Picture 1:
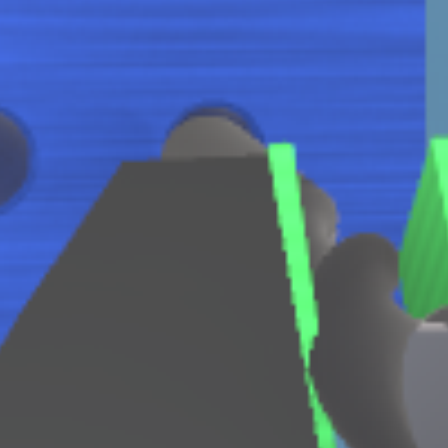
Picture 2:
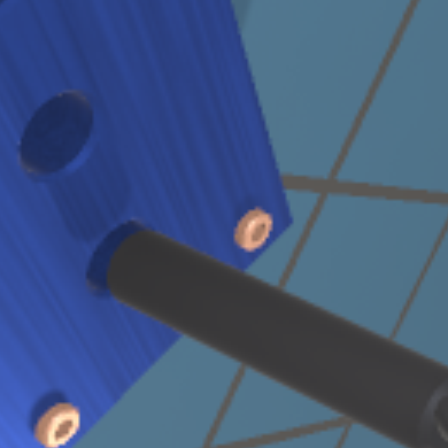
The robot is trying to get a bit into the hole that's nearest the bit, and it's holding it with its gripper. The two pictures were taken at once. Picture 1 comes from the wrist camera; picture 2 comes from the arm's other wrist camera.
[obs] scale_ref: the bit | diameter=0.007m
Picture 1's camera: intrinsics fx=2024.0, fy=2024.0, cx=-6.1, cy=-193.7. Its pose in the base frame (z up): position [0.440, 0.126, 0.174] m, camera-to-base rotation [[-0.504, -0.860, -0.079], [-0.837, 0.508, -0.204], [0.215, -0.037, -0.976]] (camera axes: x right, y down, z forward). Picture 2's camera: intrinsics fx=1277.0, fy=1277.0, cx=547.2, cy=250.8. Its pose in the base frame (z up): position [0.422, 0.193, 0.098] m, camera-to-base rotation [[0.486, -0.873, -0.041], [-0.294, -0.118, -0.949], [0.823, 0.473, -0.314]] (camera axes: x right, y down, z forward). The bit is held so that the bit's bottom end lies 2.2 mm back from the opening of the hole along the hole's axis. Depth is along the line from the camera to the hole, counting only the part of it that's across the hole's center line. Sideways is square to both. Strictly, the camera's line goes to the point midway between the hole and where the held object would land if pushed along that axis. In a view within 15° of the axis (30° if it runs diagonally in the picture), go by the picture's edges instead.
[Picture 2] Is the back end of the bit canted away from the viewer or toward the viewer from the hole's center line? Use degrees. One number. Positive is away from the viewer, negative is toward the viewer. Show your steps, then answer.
If it were straight, the bit would be seen about 57° from end-on
It's seen about 46° from end-on
Its back end leans 57 - 46 = 11° toward the viewer, so its leading end points away from the viewer
So: -11
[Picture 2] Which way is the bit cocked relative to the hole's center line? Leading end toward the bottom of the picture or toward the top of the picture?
Down
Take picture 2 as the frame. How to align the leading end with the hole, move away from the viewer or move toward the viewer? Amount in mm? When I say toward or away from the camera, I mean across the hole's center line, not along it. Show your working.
Picture 2: leading end at (134, 264), hole at (122, 258)
Picture 1: leading end at (207, 163), hole at (213, 156)
Let g be the gap along the axis, d the offset away from picture 2's camera, and s the offset downward in picture 2
s ≈ -0.2 mm
In picture 2 it looks 1.2 mm out along the axis: 0.83 g + 0.56 d = 1.2
In picture 1 it looks 0.6 mm across the axis (down is positive): -0.64 d + 0.77 s = 0.6
Solving: g = 2.2 mm, d = -1.2 mm
So: Away, 1.2 mm
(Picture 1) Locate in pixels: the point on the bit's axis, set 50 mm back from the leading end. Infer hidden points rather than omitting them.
(314, 274)
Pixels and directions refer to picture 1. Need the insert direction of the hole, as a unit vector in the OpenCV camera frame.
[-0.22, 0.04, 0.98]
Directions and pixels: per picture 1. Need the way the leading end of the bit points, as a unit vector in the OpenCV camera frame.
[0.00, 0.07, 1.00]
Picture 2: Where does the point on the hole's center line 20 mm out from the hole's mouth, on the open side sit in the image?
(289, 369)
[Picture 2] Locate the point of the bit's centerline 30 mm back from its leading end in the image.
(391, 389)
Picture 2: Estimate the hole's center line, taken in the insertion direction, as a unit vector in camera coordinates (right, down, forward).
[-0.82, -0.47, 0.31]
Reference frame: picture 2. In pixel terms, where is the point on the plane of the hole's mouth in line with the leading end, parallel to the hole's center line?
(116, 252)
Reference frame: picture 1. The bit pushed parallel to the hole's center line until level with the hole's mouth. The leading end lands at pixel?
(198, 159)
